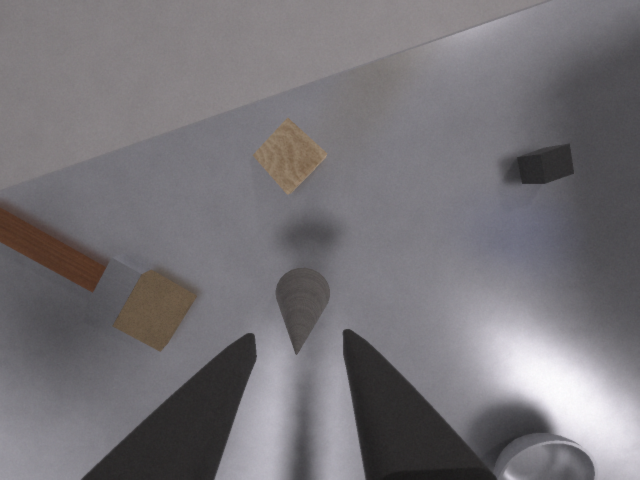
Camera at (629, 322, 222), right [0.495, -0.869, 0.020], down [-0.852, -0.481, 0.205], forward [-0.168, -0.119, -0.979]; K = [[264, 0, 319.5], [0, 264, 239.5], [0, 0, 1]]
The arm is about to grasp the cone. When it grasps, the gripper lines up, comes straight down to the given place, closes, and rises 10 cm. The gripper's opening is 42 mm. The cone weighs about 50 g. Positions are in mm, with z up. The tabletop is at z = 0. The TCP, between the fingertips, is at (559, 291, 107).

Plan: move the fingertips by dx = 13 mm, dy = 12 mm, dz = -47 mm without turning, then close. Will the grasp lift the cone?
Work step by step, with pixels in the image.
Open fingertips: (264, 279) and (329, 276)
Their height above the table: 60 mm
Way in: clear.
Between the pads: nothing. They close 21 mm to the side of it.
Answer: No.
